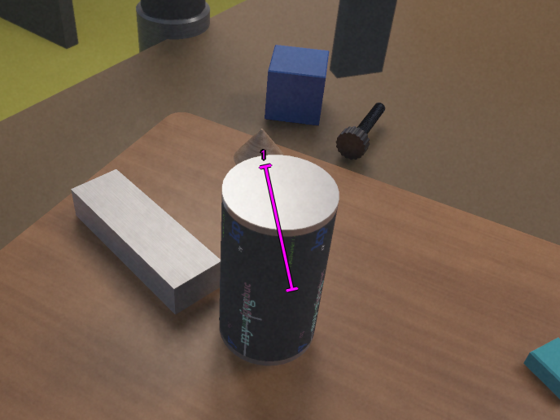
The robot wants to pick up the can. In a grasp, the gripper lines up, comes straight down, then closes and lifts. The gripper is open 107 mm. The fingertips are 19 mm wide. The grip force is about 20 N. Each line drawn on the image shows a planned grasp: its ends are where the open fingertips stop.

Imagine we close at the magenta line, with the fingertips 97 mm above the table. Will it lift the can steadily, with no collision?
Yes.
